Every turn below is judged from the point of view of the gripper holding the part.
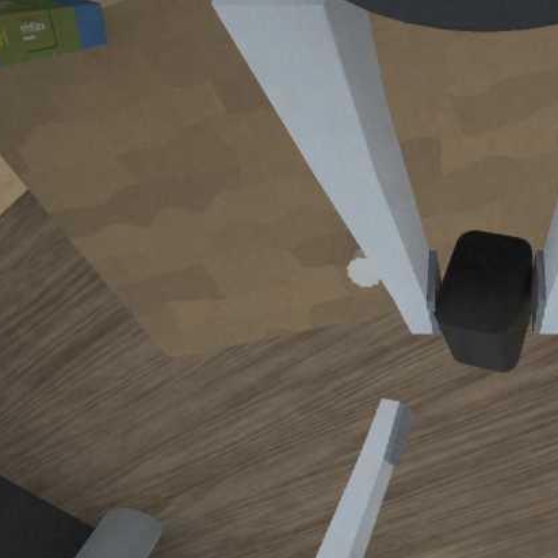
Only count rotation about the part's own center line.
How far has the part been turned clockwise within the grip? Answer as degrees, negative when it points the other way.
16
